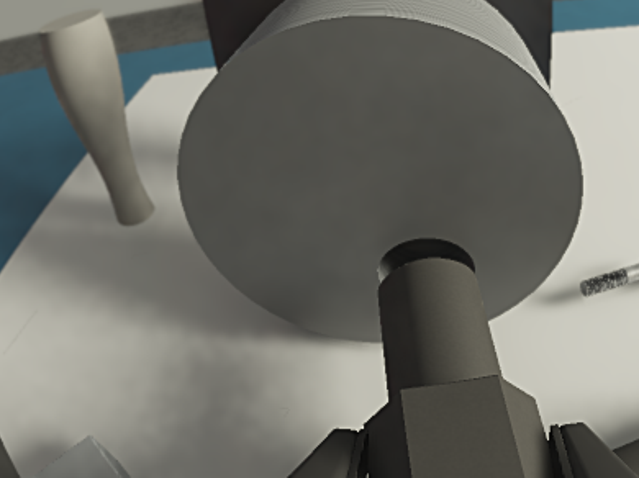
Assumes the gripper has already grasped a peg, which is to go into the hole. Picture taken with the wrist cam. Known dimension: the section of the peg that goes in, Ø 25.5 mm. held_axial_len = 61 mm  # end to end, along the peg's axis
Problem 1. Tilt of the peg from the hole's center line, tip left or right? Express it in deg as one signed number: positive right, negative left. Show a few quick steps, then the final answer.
Tip at [426, 284]
50 mm back along its center line: [460, 468]
If it were straight, that would be at [430, 462]
The difference has a component of 30.4 px right
At about 5.13 px/mm, that's 30.4 / 5.13 = 5.9 mm
Its back end leans asin(5.9 / 50) = 7° that way, so its tip points left
Final answer: -7
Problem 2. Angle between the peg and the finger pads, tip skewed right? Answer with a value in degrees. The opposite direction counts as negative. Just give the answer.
-9
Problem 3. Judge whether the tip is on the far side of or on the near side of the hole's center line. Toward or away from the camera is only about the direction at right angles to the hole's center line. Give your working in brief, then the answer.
Tip at [426, 284], hole at [426, 273]
Gap along the axis ≈ 5.8 mm
Pushed straight in, it lands at [426, 268]
Its miss has a component of 4.5 px to the near side
Scale that way ≈ 2.57 px/mm
Offset = 4.5 / 2.57 = 1.8 mm
Final answer: Near side
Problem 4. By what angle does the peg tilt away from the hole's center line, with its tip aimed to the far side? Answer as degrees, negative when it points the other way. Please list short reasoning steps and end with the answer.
If it were straight, the peg would be seen about 47° from end-on
It's seen about 53° from end-on
Its back end leans 53 - 47 = 6° to the far side, so its tip points to the near side
Final answer: -6
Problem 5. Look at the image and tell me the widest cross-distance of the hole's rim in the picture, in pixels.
97 px
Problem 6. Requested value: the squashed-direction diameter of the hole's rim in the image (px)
66 px
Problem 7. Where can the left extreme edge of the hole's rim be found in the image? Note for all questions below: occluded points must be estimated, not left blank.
[378, 273]
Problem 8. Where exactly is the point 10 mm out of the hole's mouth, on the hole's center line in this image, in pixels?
[427, 300]
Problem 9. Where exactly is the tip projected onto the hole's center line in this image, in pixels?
[426, 288]
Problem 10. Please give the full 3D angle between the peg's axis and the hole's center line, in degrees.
9°
